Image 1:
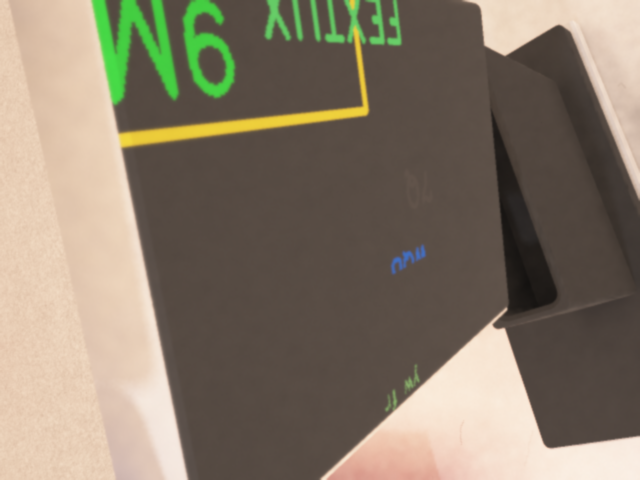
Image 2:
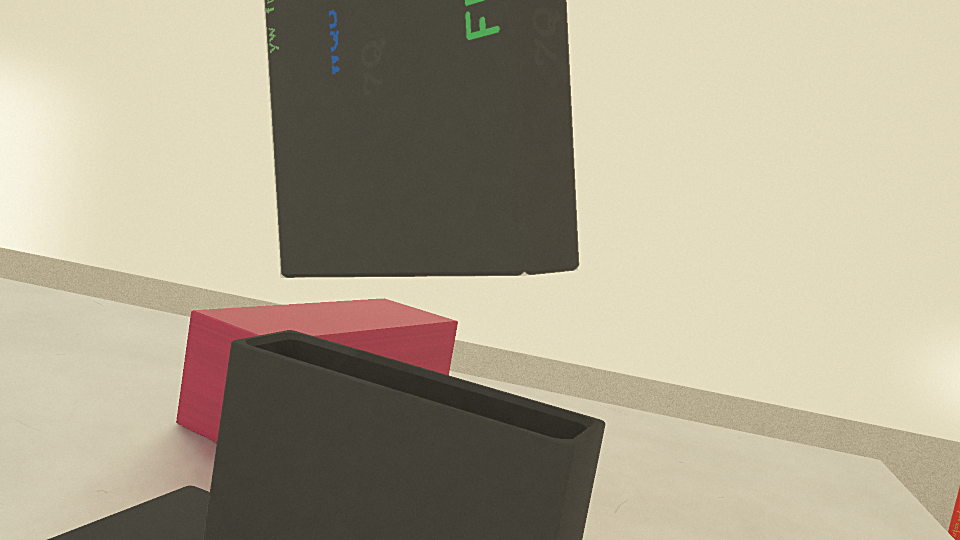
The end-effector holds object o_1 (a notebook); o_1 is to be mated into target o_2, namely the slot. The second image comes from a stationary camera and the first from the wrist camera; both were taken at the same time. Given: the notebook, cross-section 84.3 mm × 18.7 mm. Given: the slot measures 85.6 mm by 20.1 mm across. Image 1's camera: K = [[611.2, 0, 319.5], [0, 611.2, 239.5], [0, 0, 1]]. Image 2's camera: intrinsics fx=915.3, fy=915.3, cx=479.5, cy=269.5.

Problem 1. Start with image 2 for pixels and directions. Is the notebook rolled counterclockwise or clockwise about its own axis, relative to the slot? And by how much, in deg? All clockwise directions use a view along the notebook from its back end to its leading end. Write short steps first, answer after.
Across its leading end, its midline runs from (386, 276) to (440, 272)
Matched to the slot, that would run from (396, 276) to (431, 272)
So it's rolled about 20° clockwise
Final answer: clockwise, 20 deg

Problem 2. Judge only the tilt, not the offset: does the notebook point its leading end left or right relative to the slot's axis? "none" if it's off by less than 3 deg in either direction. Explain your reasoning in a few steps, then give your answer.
Leading end at (414, 274)
50 mm back along its center line: (402, 56)
If it were straight, that would be at (451, 56)
The difference has a component of 48.9 px left
At about 4.44 px/mm, that's 48.9 / 4.44 = 11.0 mm
Its back end leans asin(11.0 / 50) = 13° that way, so its leading end points right
Final answer: right

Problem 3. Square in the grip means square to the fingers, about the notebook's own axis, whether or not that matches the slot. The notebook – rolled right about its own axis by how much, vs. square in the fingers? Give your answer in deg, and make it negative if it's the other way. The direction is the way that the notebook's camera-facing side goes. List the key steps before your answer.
Across its leading end, its midline runs from (386, 276) to (440, 272)
Square in the fingers, that would run from (386, 276) to (441, 272)
So it's rolled about 1° right
Final answer: 1

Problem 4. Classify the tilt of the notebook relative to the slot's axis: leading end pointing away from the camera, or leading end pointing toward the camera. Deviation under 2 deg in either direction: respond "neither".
toward

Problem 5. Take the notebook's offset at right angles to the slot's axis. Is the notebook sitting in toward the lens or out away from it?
in

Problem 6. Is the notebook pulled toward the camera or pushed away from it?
pulled
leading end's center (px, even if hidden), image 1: (464, 165)
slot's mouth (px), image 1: (483, 182)
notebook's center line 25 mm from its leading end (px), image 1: (424, 178)
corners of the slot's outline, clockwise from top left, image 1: (419, 80), (468, 49), (559, 301), (498, 319)
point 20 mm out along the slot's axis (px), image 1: (452, 177)
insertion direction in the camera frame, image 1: [0.66, 0.00, 0.75]
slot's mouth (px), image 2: (413, 379)
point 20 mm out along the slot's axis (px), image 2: (426, 299)
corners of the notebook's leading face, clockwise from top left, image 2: (281, 277), (334, 273), (580, 270), (526, 275)
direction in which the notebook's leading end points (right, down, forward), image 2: [0.05, 1.00, 0.04]
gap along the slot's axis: 26.6 mm
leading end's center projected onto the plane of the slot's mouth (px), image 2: (396, 384)
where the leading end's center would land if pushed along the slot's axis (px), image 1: (505, 172)
